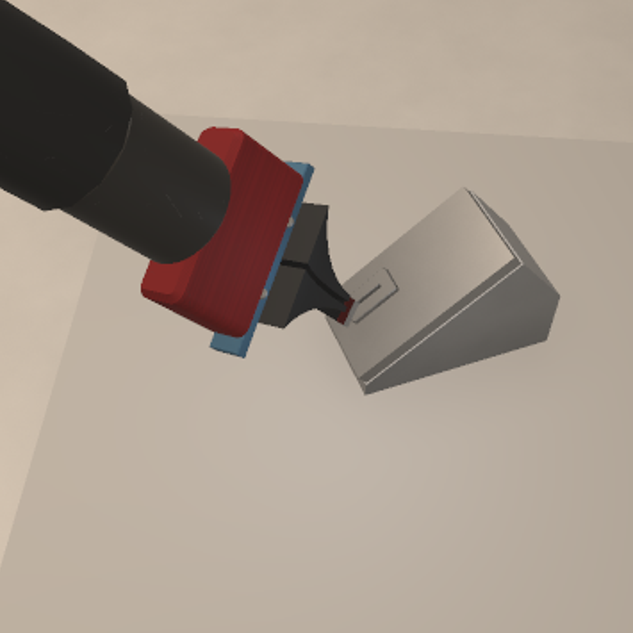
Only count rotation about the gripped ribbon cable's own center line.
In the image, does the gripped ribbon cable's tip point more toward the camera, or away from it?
Away
